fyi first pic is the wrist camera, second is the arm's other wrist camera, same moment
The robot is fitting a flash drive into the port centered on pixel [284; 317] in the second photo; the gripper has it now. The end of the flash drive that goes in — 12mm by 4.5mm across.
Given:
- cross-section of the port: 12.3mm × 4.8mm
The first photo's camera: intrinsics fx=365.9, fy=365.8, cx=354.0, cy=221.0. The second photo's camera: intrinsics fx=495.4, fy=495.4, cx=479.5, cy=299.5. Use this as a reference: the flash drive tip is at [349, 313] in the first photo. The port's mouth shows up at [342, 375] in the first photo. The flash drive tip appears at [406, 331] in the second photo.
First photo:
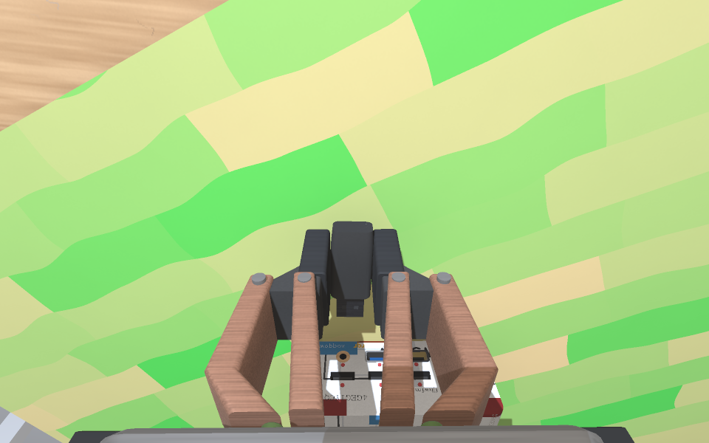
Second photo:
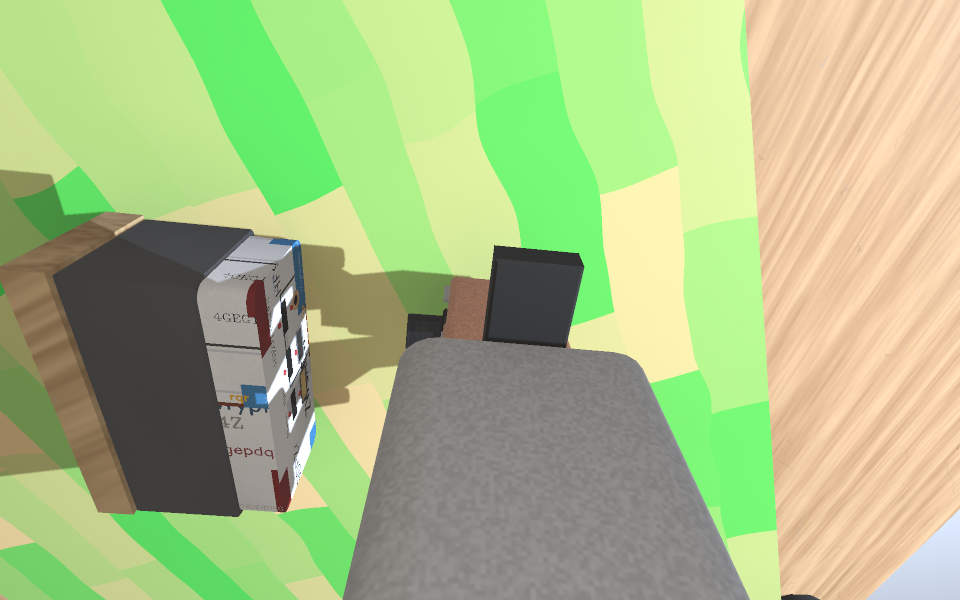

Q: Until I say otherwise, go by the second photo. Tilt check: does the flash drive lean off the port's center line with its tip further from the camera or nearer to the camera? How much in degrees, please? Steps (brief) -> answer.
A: If it were straight, the flash drive would be seen about 85° from end-on
It's seen about 90° from end-on
Its rear end leans 90 - 85 = 5° further from the camera, so its tip points nearer to the camera
=> 5 degrees nearer
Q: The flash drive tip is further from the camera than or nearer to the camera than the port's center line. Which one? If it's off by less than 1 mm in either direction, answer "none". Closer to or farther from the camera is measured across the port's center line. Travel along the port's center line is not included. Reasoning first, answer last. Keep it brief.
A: The second photo: tip at [406, 331], port at [284, 317]
The first photo: tip at [349, 313], port at [342, 375]
Let g be the gap along the axis, d the offset away from the second photo's camera, and s the offset downward in the second photo
s ≈ 1.2 mm
In the second photo it looks 39.3 mm out along the axis: 0.95 g + 0.32 d = 39.3
In the first photo it looks 3.9 mm across the axis (right is positive): 0.59 d + 0.81 s = 3.9
Solving: g = 39.7 mm, d = 5.0 mm
=> Further
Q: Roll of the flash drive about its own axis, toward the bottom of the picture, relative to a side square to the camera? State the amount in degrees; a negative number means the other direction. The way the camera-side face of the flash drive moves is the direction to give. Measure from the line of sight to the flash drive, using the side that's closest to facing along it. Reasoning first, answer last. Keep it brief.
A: Across its tip, its midline runs from [405, 345] to [407, 316]
Square to the camera, that would run from [405, 348] to [408, 313]
So it's rolled about 34° toward the bottom of the picture
=> 34
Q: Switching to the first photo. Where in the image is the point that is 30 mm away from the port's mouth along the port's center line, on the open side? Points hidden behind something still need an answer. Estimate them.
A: [341, 335]
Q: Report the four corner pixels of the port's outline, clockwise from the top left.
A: [330, 371], [354, 371], [354, 380], [330, 380]
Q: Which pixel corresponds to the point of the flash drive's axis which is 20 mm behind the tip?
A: [351, 277]
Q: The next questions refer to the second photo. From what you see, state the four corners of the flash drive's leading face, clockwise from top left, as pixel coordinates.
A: [408, 312], [405, 341], [405, 349], [407, 319]
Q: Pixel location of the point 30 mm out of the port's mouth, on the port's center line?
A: [376, 325]
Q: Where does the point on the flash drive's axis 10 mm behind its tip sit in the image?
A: [435, 333]
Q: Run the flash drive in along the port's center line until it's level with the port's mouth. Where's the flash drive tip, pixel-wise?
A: [289, 321]
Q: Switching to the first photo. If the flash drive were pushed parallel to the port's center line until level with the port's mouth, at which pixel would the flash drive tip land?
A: [350, 369]
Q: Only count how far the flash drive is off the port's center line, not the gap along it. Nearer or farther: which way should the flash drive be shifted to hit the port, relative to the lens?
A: Nearer
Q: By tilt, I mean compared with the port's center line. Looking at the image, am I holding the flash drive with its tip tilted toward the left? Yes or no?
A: Yes
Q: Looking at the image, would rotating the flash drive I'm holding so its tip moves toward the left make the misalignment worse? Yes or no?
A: Yes
